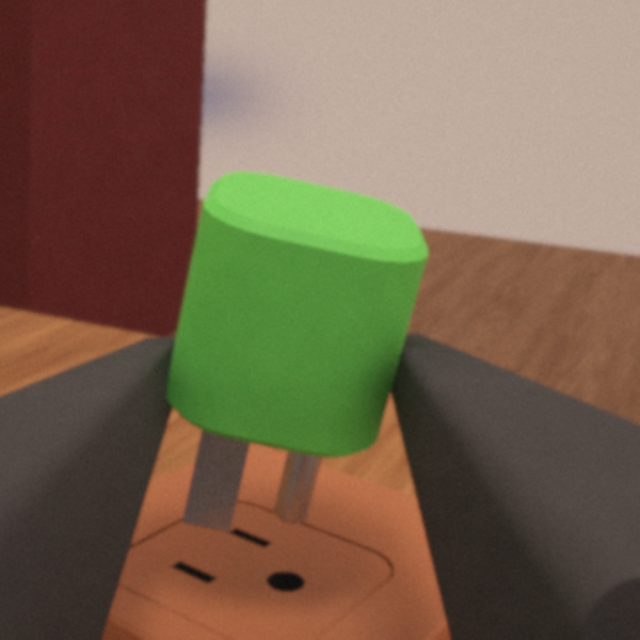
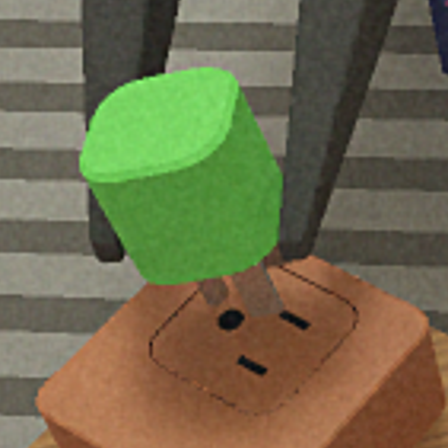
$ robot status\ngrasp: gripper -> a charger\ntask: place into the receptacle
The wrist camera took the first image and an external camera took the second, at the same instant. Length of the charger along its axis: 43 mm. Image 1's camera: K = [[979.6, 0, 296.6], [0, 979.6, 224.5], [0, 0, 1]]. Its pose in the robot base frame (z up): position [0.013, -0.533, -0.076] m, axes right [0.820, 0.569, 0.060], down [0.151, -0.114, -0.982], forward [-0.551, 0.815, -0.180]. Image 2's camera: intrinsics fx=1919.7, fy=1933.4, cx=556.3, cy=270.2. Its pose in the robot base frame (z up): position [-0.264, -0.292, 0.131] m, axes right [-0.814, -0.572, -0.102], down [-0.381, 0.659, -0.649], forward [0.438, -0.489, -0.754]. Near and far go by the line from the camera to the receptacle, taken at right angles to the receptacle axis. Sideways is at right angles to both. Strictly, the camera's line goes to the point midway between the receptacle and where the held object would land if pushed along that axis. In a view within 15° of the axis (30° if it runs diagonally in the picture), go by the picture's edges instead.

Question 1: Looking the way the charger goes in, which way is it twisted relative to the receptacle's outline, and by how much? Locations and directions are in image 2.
Counterclockwise, 35°
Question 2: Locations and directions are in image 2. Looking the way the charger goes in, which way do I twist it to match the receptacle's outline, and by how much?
Clockwise, 35°
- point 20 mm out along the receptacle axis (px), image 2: (229, 263)
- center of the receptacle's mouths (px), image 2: (253, 332)
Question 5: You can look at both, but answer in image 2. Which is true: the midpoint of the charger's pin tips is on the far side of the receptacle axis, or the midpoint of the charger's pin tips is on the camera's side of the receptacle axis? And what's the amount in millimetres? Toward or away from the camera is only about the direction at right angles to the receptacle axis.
far side, 1.1 mm
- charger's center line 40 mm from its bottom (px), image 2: (164, 133)
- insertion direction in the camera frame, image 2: [0.10, 0.65, 0.75]
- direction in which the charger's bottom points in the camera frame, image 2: [0.26, 0.70, 0.67]
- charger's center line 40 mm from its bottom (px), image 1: (312, 232)
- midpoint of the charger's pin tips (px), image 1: (247, 507)
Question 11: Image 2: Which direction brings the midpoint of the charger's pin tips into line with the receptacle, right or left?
left
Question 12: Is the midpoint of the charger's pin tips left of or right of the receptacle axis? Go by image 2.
right
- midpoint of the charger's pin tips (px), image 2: (247, 293)
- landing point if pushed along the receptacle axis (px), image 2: (259, 325)
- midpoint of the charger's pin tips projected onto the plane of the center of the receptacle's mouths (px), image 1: (244, 572)
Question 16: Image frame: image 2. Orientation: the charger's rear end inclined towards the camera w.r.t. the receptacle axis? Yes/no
no
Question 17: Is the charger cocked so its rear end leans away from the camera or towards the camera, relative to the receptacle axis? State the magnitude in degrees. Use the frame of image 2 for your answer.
away, 8°
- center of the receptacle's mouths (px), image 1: (251, 566)
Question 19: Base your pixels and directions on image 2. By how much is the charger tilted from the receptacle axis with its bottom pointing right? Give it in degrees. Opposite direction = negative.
7
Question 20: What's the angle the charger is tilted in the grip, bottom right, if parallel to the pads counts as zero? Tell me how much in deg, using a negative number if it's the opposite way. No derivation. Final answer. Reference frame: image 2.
13
